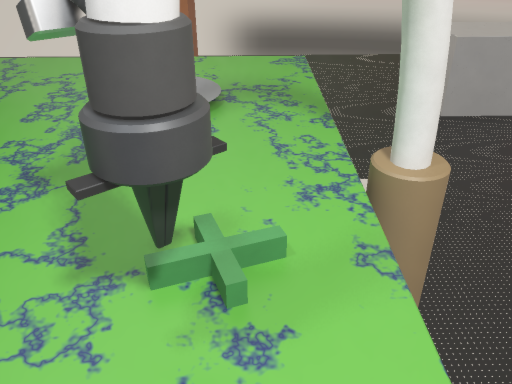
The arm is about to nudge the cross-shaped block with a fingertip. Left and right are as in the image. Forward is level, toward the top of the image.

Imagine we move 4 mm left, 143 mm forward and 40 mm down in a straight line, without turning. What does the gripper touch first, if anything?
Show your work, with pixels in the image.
Path of the gripper's tip: (163, 245) to (189, 190)
Height above the table: 72 mm to 32 mm
Nothing is in the way.
Answer: Nothing
